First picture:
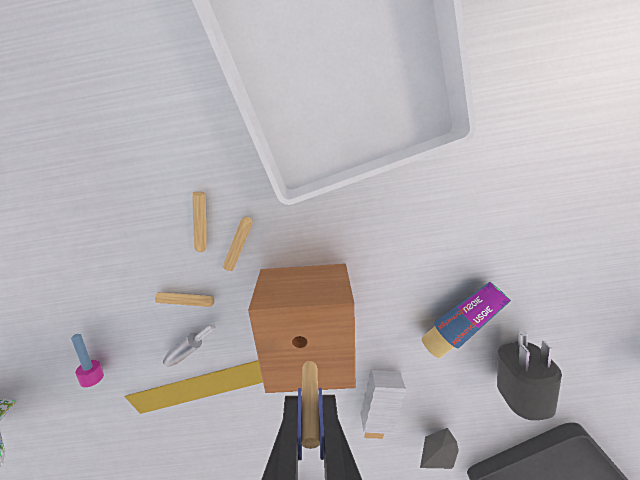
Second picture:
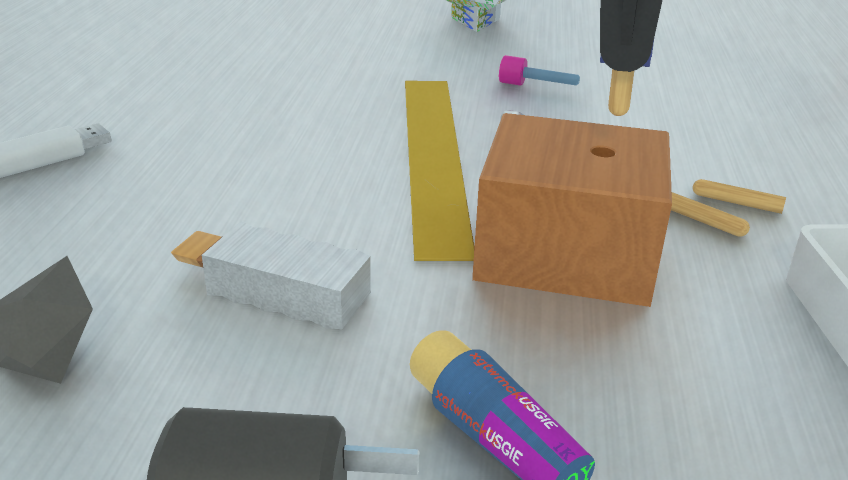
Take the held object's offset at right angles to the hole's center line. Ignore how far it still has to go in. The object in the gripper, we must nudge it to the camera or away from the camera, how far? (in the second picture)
Away from the camera, 5 mm.
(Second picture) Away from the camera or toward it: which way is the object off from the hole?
toward
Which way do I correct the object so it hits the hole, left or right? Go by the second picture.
left
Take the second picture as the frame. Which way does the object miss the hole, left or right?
right
